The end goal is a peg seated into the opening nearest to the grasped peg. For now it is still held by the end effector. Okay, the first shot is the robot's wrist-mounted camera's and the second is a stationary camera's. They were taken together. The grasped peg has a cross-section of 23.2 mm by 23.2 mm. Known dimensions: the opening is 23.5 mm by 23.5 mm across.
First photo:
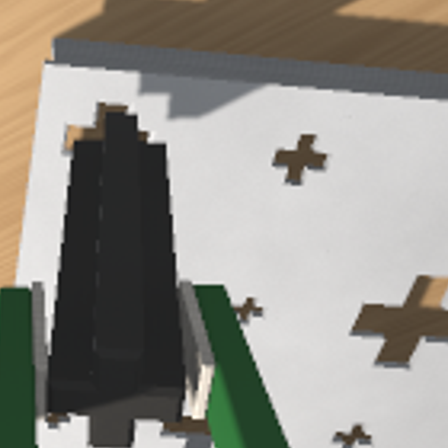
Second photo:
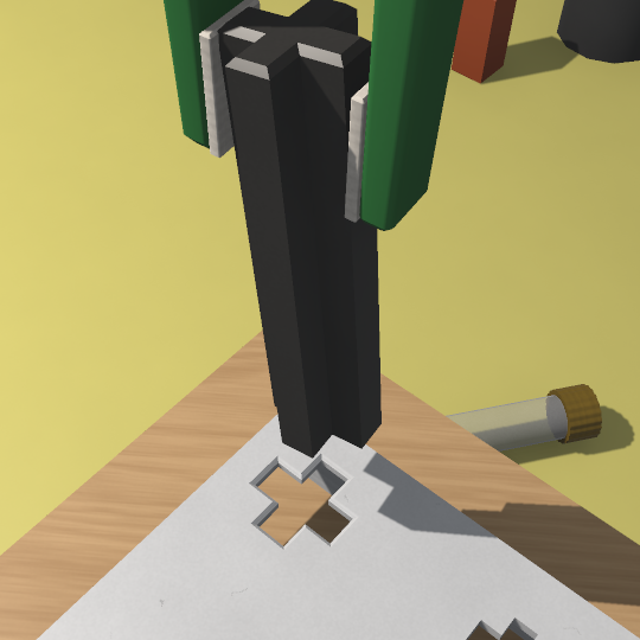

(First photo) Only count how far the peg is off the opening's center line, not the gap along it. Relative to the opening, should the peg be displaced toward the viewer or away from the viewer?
Away from the viewer

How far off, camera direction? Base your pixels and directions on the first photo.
9.1 mm too close to the camera.

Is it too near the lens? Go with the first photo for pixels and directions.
Yes

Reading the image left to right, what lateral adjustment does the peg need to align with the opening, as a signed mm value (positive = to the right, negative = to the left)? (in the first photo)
-2.2 mm

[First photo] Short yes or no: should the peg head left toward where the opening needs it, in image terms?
Yes

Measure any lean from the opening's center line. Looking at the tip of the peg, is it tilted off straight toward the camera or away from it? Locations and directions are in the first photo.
Away

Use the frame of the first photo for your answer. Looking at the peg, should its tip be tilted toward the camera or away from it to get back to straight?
toward

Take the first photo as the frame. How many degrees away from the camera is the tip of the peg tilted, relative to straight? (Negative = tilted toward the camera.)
3°

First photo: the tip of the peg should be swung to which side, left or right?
left

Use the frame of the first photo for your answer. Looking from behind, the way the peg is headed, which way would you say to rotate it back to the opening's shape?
Clockwise.
